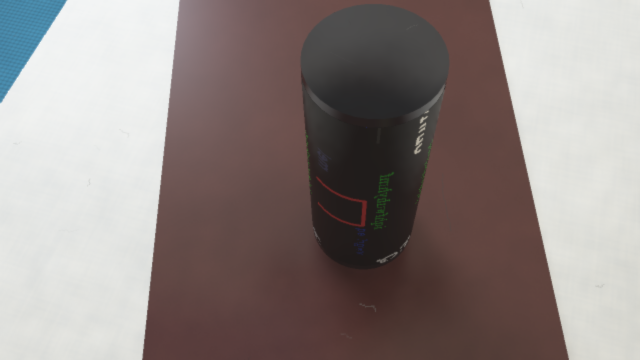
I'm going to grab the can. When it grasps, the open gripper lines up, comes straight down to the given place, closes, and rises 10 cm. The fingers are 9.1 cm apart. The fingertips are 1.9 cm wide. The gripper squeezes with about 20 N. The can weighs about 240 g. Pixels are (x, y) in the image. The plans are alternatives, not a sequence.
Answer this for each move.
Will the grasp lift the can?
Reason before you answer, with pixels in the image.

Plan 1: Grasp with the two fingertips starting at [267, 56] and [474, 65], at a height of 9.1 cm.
Way in: clear.
The fingers overlap it by 4.3 cm from their tips.
They meet a corner or a slope.
That's too steep for friction to hold.
Answer: No.

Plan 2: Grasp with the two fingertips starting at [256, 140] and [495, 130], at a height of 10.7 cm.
Way in: clear.
The fingers overlap it by 2.7 cm from their tips.
Width at the pads: 5.1 cm
Once gripped, the pads press on it about 15° from head-on.
Weight: about 240 g
Center of mass: [367, 157], 1.5 cm horizontally from the middle of where it's gripped
The pads can hold that.
Answer: Yes.

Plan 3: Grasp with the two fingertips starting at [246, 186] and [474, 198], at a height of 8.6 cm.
Way in: clear.
The fingers overlap it by 4.8 cm from their tips.
They meet a corner or a slope.
That's too steep for friction to hold.
Answer: No.

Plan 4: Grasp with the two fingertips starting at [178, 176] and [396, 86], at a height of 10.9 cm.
Way in: a finger hits the can at [389, 26].
Answer: No.

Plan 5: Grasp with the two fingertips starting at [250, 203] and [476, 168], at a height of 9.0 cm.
Way in: clear.
The fingers overlap it by 4.4 cm from their tips.
They meet a corner or a slope.
That's too steep for friction to hold.
Answer: No.

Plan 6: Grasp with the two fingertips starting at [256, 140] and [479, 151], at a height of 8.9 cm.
Way in: clear.
The fingers overlap it by 4.5 cm from their tips.
Width at the pads: 5.2 cm
Once gripped, the pads press on it head-on.
Weight: about 240 g
Center of mass: [367, 157], 0.8 cm horizontally from the middle of where it's gripped
The pads can hold that.
Answer: Yes.
